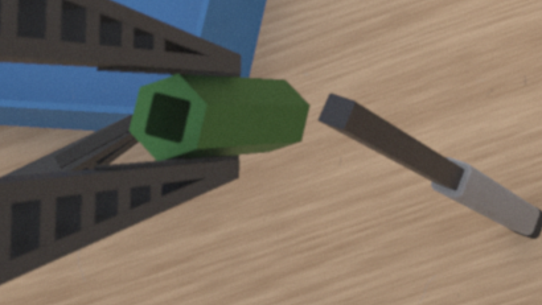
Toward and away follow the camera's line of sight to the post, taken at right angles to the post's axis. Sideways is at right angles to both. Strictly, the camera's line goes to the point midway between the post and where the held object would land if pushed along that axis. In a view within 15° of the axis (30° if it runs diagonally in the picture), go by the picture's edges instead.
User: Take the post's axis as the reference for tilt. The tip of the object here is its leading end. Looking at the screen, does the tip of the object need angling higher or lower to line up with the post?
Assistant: Lower
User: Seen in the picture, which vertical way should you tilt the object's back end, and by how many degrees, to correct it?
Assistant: Up, 14°
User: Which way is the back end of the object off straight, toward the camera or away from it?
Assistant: Toward the camera, by 7°.
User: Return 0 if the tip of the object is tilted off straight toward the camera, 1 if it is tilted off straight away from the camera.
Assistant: 1
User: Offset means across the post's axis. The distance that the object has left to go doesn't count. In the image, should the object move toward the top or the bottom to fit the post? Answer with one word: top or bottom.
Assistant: top
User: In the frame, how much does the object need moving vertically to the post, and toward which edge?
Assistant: 6 mm, toward the top edge
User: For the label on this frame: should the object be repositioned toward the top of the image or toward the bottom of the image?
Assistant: Top
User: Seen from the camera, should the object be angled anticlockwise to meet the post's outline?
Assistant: No
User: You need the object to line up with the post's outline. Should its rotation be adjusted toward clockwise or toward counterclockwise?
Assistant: It should be adjusted toward clockwise.
